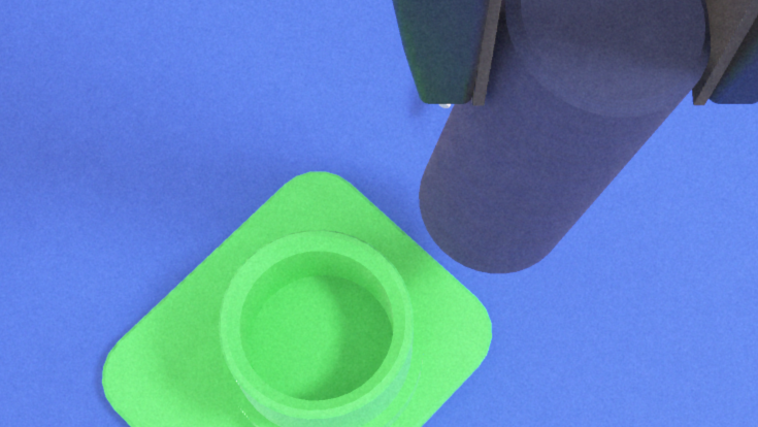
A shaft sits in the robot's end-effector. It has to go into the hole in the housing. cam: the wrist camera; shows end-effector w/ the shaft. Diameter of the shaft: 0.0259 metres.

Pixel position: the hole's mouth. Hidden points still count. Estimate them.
[315, 321]

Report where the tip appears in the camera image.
[491, 204]

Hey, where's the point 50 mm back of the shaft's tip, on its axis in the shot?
[574, 74]

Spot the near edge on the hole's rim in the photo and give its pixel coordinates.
[312, 398]

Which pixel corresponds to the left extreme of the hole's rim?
[238, 319]

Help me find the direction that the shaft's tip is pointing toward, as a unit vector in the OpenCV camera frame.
[-0.15, 0.33, 0.93]

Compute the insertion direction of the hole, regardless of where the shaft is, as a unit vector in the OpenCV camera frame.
[0.00, 0.33, 0.94]

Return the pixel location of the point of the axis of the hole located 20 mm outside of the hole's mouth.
[307, 288]

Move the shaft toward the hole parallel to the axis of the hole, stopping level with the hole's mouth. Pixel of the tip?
[489, 212]

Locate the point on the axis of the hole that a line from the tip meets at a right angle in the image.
[314, 314]

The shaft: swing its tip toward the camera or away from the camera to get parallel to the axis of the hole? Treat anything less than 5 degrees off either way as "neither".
neither

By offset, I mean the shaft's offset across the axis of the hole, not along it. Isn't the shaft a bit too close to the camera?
No

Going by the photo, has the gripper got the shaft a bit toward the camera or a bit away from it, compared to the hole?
A bit away from the camera, 20.1 mm.

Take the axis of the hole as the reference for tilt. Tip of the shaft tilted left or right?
Left

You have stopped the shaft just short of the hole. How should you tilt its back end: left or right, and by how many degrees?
Left, 8.4°

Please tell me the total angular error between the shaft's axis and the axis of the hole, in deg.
8.4 degrees
